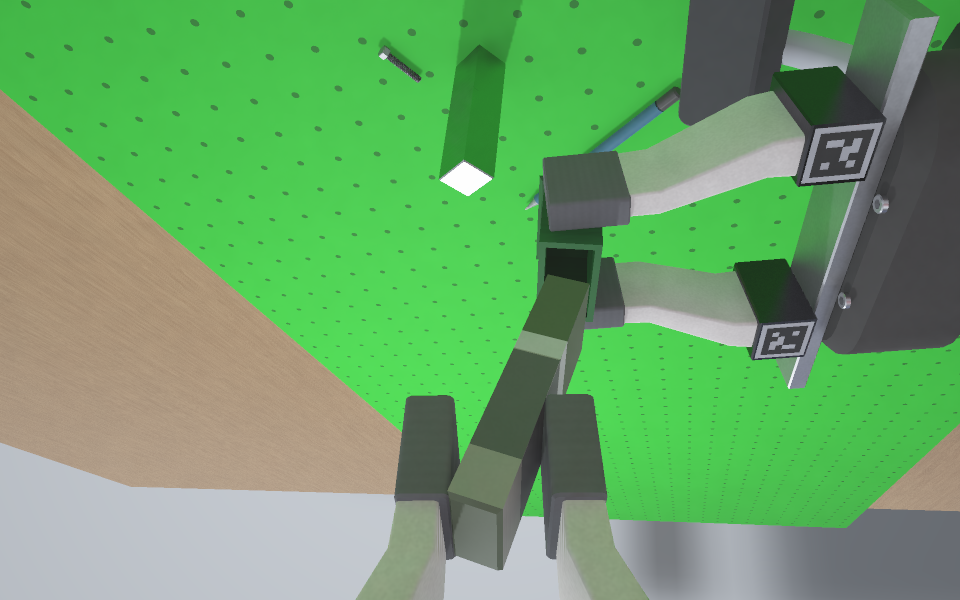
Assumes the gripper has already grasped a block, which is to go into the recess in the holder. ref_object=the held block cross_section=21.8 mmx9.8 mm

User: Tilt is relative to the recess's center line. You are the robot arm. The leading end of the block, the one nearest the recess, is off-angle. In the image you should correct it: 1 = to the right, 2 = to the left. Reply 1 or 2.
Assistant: 2
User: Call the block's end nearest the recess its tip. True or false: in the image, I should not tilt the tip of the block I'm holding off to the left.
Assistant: False
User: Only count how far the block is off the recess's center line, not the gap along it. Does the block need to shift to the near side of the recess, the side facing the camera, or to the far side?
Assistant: far
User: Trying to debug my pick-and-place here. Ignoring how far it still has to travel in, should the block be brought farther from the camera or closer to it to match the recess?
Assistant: Farther
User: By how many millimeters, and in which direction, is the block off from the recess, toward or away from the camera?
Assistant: 12 mm toward the camera
